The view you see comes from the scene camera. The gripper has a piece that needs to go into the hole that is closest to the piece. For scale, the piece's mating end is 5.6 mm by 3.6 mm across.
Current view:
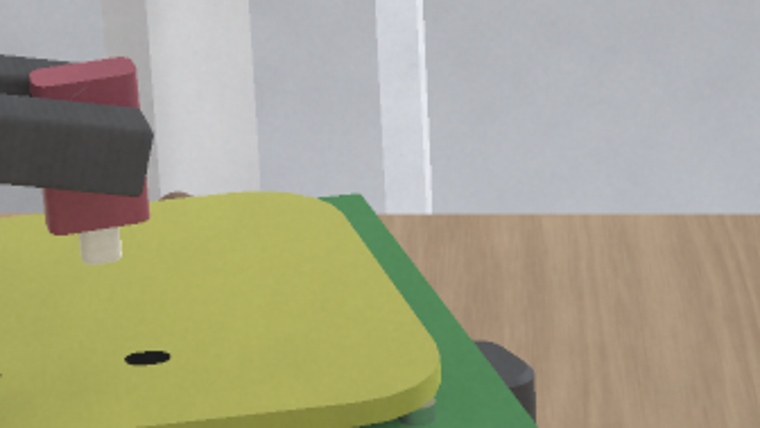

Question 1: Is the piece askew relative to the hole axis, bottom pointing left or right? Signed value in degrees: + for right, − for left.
1

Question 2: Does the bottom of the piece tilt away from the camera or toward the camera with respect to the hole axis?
away
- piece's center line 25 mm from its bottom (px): (84, 86)
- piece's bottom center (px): (101, 257)

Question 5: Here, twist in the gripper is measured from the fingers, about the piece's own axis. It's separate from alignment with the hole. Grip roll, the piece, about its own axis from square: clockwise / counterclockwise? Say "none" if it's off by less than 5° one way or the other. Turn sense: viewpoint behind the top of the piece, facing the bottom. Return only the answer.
none
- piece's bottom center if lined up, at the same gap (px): (139, 254)
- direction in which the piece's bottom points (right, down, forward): [0.12, 0.95, 0.30]
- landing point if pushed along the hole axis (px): (110, 361)
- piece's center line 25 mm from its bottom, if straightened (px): (86, 80)
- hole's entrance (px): (147, 358)

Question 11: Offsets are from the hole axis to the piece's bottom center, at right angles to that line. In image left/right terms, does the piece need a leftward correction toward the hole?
No

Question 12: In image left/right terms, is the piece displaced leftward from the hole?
Yes
